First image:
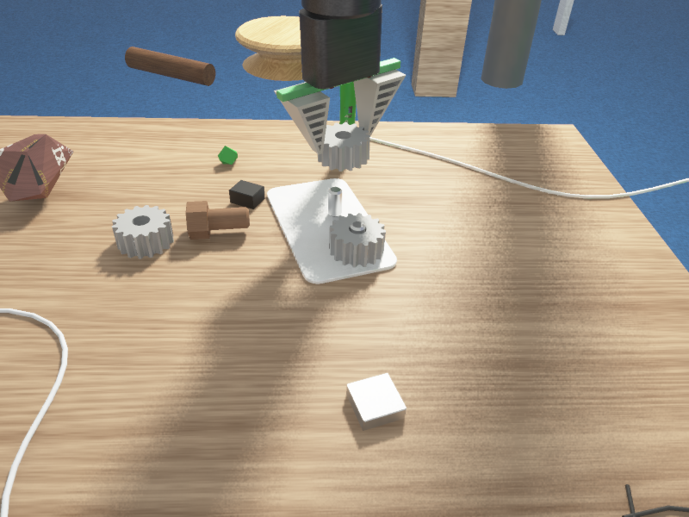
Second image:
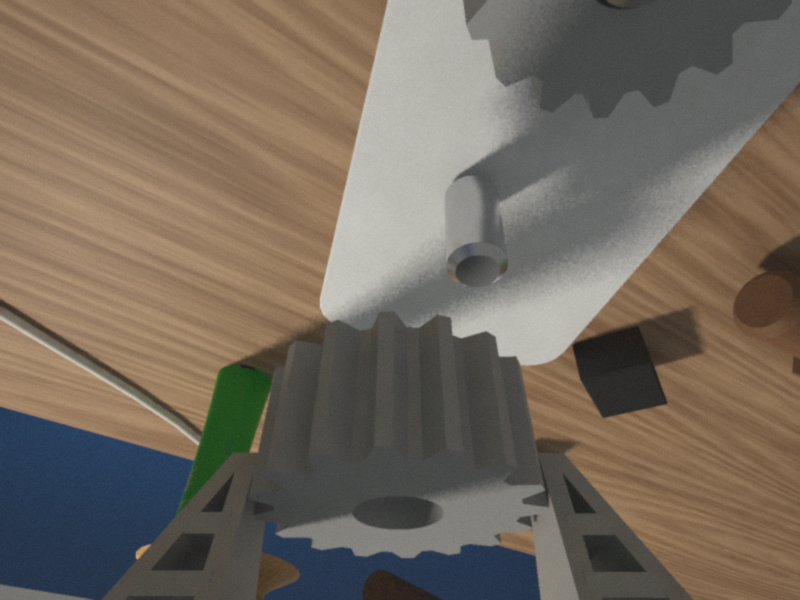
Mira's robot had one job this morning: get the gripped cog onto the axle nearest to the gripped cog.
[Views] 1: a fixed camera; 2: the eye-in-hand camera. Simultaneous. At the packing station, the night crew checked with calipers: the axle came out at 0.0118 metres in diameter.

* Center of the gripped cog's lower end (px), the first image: (343, 157)
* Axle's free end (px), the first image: (335, 189)
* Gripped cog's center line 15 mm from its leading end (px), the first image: (343, 141)
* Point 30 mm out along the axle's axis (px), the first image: (336, 157)
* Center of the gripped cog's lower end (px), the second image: (398, 392)
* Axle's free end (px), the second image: (477, 271)
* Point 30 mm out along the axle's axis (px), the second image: (489, 413)
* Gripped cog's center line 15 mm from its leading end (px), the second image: (398, 475)
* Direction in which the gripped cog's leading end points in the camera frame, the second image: [0.00, -0.73, 0.68]
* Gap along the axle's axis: 21 mm
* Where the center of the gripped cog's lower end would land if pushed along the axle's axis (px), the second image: (403, 304)
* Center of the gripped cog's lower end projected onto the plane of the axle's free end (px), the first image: (342, 179)
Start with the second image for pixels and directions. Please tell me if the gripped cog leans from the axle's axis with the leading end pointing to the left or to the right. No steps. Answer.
Left
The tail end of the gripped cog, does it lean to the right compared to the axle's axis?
Yes
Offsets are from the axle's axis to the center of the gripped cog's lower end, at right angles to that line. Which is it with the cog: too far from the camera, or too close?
Too far from the camera, 9 mm.
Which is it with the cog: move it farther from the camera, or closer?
Move it closer to the camera, 9 mm.
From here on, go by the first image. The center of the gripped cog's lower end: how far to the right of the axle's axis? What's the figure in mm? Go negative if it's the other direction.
6
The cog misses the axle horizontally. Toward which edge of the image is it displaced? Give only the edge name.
right
